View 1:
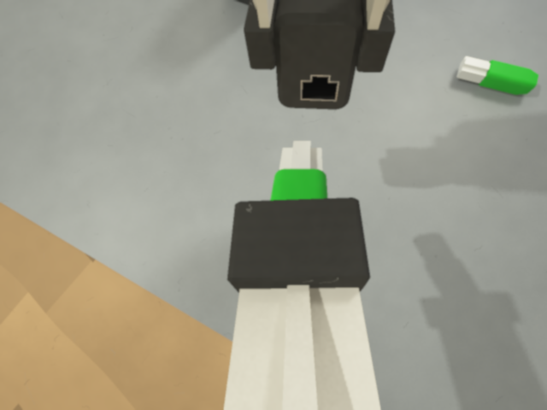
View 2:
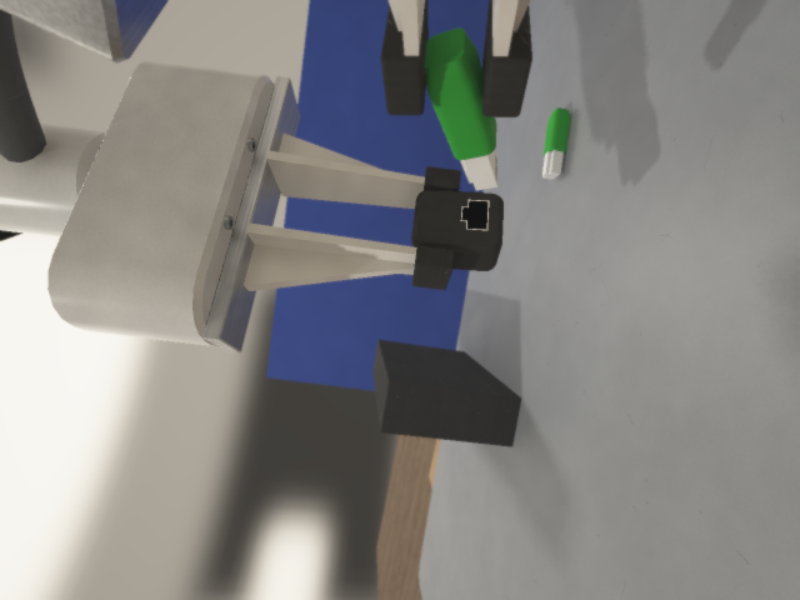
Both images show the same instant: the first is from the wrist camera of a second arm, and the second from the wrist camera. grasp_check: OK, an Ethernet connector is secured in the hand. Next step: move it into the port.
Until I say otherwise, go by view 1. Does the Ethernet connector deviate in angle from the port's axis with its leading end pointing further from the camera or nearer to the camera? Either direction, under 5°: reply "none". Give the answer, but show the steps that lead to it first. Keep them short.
If it were straight, the Ethernet connector would be seen about 50° from end-on
It's seen about 31° from end-on
Its tail end leans 50 - 31 = 19° nearer to the camera, so its leading end points further from the camera
Answer: further
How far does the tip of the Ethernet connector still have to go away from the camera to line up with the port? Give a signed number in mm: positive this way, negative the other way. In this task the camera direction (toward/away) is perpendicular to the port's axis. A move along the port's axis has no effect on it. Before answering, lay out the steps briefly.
View 1: leading end at [302, 156], port at [319, 90]
View 2: leading end at [487, 174], port at [477, 214]
Let g be the gap along the axis, d the offset away from view 1's camera, and s the offset to the right in view 1
s ≈ -4.2 mm
In view 1 it looks 18.8 mm out along the axis: 0.61 g + 0.79 d + 0.02 s = 18.8
In view 2 it looks 0.7 mm across the axis (right is positive): 1.0 d - 0.09 s = 0.7
Solving: g = 30.5 mm, d = 0.3 mm
Answer: -0.3
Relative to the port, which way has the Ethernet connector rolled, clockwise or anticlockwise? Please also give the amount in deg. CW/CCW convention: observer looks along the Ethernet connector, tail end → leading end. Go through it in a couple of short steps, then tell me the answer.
Across its leading end, its midline runs from [283, 156] to [321, 156]
Matched to the port, that would run from [283, 156] to [320, 157]
So it's rolled about 2° anticlockwise
Answer: 2° anticlockwise
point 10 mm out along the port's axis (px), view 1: [318, 110]
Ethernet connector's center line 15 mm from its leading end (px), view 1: [300, 186]
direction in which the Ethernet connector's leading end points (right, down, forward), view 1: [0.08, -0.66, 0.75]
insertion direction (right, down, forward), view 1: [0.10, -0.86, 0.50]
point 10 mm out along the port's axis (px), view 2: [480, 200]
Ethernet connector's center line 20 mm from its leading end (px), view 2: [471, 127]
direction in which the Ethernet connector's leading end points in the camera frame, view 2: [0.37, 0.37, 0.85]
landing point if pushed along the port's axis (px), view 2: [478, 224]
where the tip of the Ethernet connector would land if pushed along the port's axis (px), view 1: [307, 91]
